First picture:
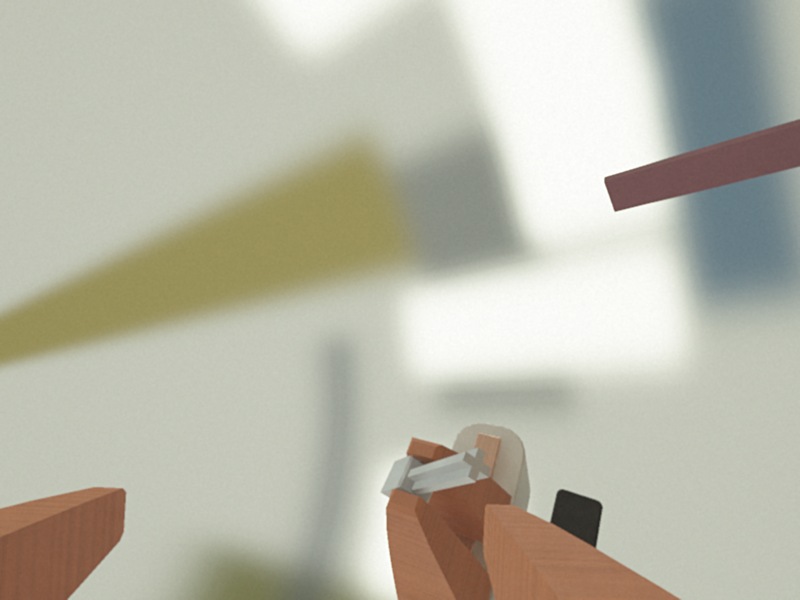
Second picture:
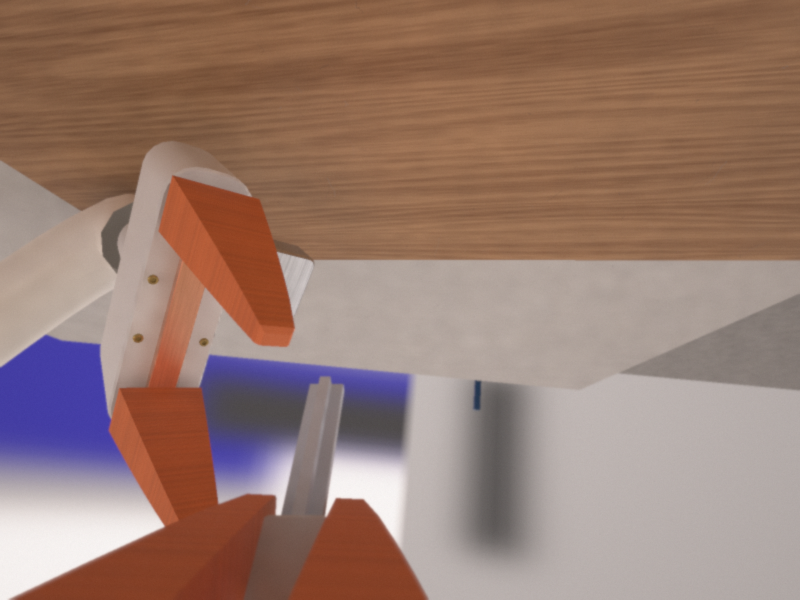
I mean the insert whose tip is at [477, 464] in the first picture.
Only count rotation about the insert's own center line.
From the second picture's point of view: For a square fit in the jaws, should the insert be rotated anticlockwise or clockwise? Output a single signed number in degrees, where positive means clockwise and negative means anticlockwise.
4
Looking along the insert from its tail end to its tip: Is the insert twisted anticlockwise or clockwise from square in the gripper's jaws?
Anticlockwise
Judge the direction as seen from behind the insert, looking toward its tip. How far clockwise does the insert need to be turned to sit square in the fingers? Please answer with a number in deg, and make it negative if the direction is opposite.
4
